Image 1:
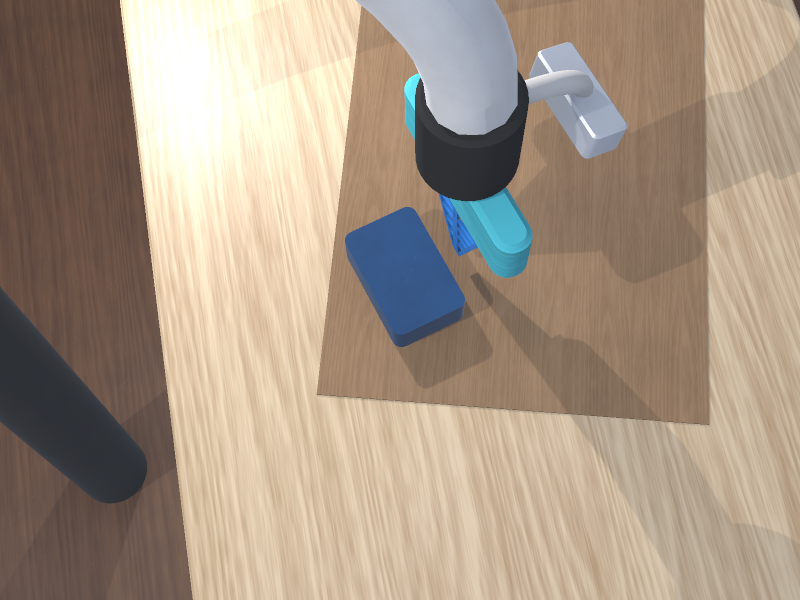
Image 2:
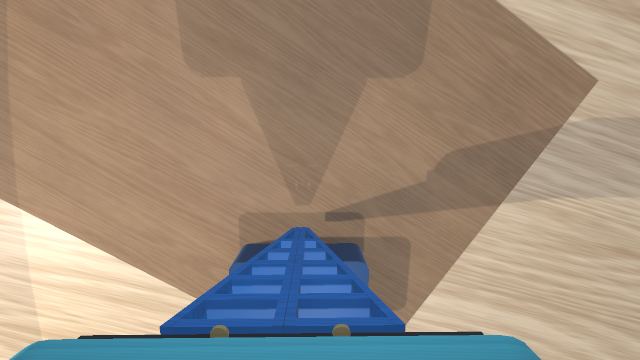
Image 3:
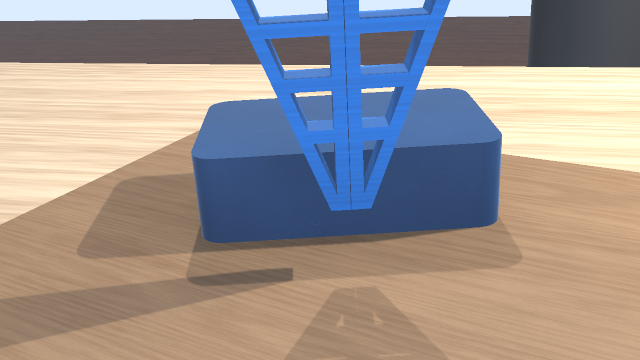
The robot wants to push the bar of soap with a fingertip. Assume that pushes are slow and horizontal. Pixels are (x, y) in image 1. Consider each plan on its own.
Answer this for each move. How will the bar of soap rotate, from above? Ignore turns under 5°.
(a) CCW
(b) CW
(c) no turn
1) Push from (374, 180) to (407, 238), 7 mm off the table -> b
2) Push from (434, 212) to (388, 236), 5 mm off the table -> a
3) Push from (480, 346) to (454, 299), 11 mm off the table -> a
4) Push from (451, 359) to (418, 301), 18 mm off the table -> c
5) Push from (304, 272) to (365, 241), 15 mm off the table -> b
